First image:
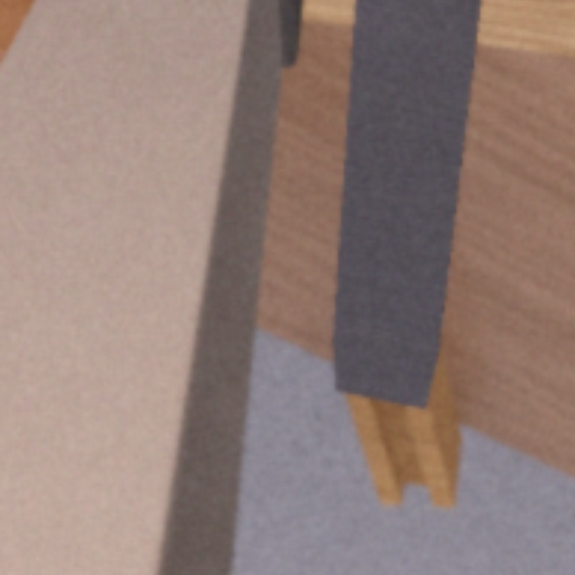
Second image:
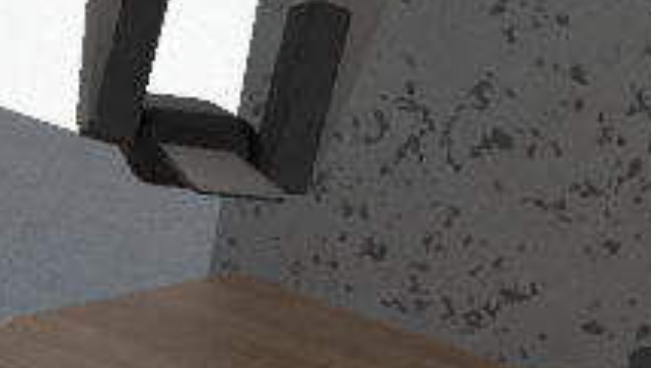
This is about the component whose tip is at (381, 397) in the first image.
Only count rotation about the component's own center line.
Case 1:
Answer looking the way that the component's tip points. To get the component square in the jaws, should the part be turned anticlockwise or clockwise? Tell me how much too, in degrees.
Anticlockwise, 10°
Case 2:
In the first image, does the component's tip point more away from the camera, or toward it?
Away
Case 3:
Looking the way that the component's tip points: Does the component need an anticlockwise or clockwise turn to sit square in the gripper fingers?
Anticlockwise
